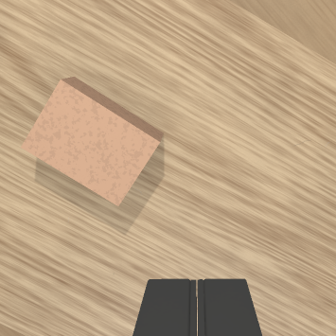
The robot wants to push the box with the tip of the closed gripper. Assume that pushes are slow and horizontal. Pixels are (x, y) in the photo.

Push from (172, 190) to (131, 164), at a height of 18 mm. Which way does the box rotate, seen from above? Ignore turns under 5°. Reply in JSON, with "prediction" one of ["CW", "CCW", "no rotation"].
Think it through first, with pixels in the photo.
In the photo, it goes mostly left.
The center of mass is at (95, 139).
The push's line passes through the center of mass.
Pushing left, through the center of mass, slides it with almost no turn.
Answer: {"prediction": "no rotation"}
